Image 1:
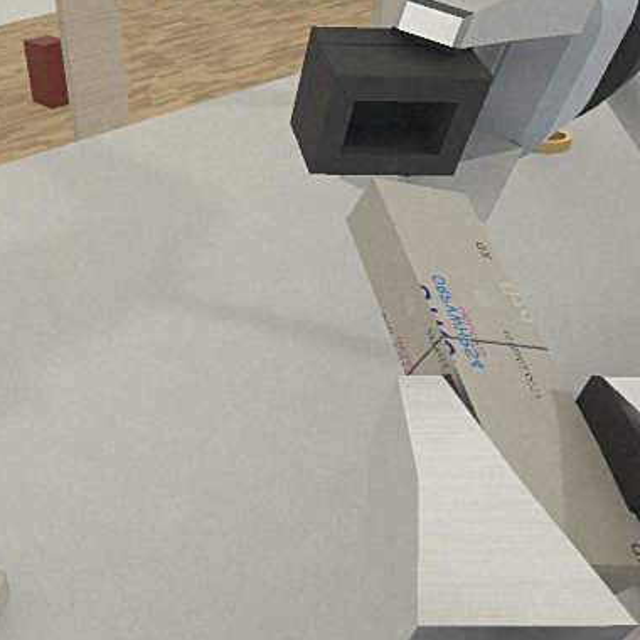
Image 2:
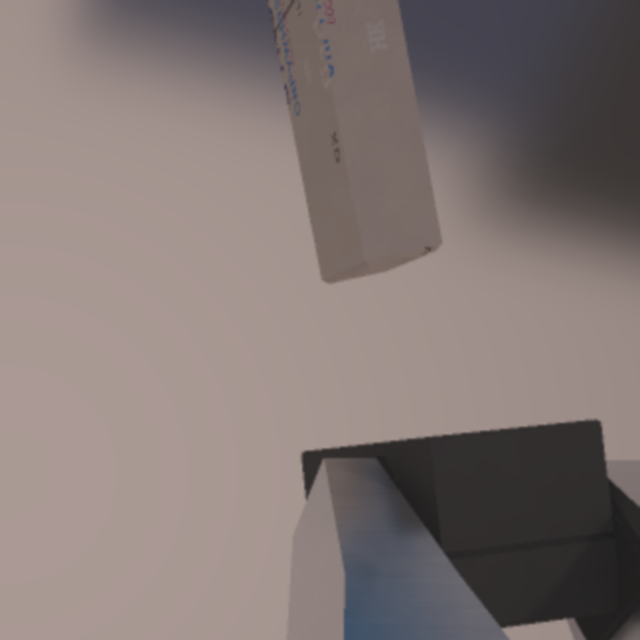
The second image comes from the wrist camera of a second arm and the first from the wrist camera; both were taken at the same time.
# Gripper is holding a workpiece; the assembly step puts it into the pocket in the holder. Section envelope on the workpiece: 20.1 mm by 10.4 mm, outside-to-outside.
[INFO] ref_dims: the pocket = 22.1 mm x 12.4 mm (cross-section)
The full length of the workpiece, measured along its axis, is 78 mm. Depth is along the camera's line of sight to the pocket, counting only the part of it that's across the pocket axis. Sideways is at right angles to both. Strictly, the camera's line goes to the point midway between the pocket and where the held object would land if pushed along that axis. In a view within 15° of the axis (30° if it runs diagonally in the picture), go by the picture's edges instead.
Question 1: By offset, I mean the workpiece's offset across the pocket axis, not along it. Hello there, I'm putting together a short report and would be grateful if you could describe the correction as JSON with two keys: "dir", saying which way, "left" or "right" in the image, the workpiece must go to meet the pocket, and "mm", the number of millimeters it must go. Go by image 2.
{"dir": "right", "mm": 4.7}
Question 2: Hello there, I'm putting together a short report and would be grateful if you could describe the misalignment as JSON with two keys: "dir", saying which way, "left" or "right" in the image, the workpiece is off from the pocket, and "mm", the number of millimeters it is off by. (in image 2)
{"dir": "left", "mm": 4.7}
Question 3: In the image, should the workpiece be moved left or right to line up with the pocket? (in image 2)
Right
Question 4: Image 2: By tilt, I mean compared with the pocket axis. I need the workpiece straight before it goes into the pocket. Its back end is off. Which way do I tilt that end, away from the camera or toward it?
Away from the camera.
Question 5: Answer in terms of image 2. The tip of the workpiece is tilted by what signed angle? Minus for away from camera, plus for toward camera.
-6.3°
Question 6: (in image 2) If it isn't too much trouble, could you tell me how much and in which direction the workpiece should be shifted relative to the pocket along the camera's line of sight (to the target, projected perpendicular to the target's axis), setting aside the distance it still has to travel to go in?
3.6 mm toward the camera
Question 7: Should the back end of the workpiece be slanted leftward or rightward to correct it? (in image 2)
It should be slanted rightward.
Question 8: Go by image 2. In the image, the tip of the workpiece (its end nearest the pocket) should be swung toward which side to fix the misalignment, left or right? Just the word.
left
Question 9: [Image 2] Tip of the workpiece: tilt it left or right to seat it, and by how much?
Left by 3.9°
